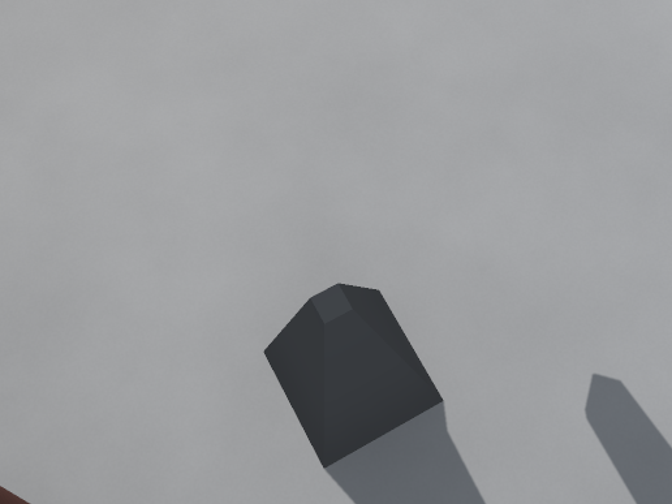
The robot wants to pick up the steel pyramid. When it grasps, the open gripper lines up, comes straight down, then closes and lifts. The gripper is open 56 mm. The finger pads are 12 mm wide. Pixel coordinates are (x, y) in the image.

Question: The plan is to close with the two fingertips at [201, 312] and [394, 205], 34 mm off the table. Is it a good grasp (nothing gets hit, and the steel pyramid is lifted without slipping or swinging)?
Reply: No.
